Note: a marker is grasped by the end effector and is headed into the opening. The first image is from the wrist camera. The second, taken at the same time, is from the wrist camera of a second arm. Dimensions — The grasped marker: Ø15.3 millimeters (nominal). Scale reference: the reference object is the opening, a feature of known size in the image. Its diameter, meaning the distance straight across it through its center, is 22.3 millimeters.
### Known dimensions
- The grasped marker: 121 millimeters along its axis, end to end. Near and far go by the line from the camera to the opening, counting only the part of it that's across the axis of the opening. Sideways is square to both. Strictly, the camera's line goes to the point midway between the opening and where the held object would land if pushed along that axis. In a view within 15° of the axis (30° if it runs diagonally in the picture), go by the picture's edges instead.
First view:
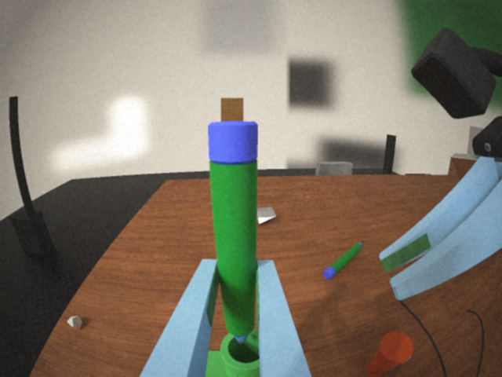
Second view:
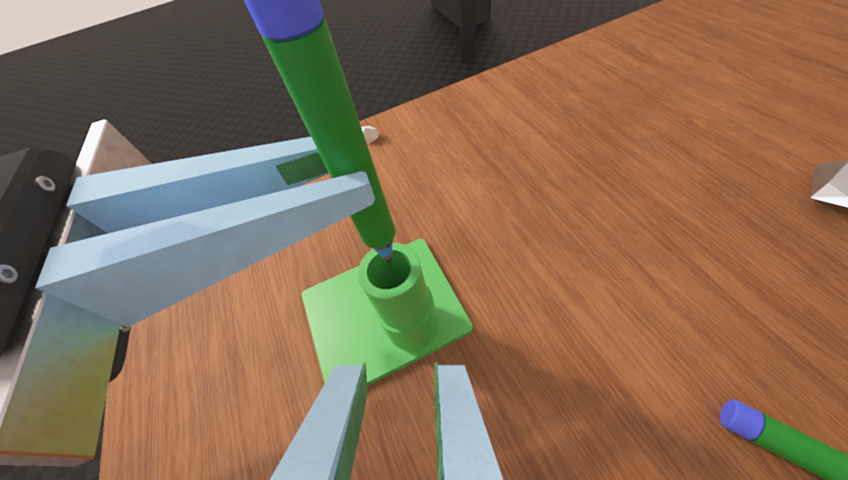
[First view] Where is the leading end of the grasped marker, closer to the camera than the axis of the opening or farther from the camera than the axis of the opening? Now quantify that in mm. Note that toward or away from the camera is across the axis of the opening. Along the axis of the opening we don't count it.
Farther, 1.9 mm
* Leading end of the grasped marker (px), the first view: (241, 344)
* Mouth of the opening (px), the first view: (246, 347)
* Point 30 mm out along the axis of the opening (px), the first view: (245, 322)
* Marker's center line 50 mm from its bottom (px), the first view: (238, 294)
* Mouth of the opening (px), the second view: (388, 269)
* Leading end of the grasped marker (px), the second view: (390, 262)
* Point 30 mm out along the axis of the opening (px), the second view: (373, 233)
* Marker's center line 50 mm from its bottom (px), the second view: (362, 194)
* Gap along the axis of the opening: 1.2 mm
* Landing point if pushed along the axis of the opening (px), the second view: (390, 263)
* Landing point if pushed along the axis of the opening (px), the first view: (241, 345)

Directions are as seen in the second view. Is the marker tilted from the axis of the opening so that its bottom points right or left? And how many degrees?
0°

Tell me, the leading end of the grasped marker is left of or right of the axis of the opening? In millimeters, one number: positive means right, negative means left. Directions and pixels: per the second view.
1.9

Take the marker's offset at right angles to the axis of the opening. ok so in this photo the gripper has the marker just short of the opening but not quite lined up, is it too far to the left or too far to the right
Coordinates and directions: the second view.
too far to the right
